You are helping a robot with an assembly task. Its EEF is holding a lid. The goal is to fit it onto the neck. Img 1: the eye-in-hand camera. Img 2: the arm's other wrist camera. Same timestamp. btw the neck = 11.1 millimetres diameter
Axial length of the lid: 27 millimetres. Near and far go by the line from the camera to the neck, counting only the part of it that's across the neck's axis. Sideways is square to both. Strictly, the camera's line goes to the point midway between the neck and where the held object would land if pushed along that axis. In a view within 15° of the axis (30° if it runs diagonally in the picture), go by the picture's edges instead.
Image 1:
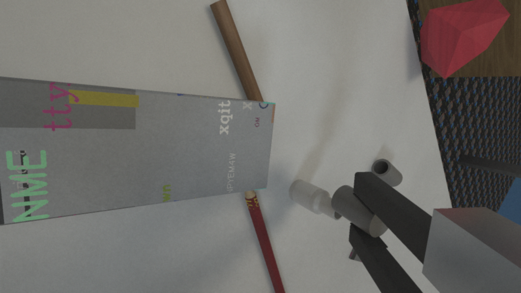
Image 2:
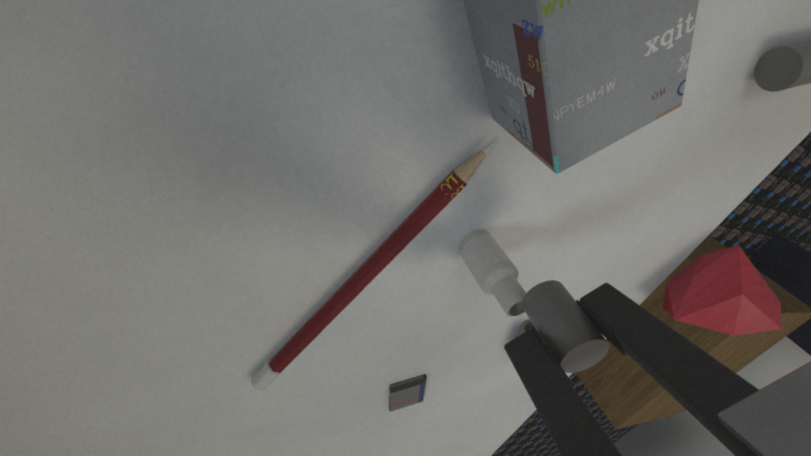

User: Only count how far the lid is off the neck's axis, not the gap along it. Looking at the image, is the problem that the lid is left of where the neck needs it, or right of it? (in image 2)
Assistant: It's right of it.
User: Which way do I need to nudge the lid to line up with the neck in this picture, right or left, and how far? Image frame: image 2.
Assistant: Left, 9.5 mm
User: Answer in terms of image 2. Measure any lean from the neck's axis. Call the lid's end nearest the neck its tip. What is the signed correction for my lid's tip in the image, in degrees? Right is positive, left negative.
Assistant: -3°
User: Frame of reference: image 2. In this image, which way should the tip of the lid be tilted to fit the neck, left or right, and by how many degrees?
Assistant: Left, 3 degrees
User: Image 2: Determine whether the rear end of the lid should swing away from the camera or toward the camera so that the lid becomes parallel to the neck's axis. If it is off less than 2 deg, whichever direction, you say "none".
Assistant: Away
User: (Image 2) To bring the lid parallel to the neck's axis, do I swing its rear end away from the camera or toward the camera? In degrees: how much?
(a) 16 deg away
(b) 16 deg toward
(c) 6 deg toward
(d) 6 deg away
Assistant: d
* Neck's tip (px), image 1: (339, 211)
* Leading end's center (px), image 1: (341, 198)
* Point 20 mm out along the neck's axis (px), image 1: (369, 227)
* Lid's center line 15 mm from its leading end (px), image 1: (362, 210)
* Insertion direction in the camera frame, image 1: [-0.55, -0.21, 0.81]
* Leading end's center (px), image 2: (542, 296)
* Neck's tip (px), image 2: (519, 308)
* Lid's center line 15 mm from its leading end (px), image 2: (564, 327)
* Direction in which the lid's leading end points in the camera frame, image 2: [-0.23, -0.59, 0.77]
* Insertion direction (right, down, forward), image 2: [-0.33, -0.62, 0.71]
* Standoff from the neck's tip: 1.1 mm
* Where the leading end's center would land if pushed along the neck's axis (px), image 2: (540, 294)
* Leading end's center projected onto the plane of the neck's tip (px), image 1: (340, 197)
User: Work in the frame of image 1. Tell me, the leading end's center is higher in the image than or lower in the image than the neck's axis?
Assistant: Higher
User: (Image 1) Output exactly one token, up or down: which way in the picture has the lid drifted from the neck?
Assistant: up
